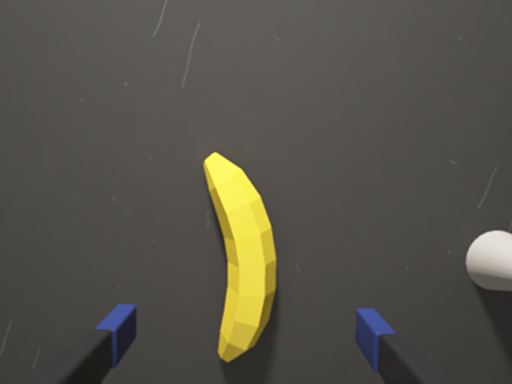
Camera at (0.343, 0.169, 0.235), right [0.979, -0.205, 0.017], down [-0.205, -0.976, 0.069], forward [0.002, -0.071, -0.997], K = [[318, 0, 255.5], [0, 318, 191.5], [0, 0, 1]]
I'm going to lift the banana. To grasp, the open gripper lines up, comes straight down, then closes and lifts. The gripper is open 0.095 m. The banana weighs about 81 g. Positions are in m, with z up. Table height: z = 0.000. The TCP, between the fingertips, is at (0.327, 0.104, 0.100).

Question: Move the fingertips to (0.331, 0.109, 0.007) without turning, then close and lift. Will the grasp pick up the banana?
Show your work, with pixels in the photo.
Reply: Open fingertips: (185, 251) and (316, 254)
Their height above the table: 0.007 m
Way in: clear.
The fingers overlap it by 0.023 m from their tips.
Width at the pads: 0.035 m
Once gripped, the pads press on it about 5° from head-on.
Weight: about 81 g
Center of mass: (243, 260), 0.006 m horizontally from the middle of where it's gripped
The pads can hold that.
Answer: Yes.
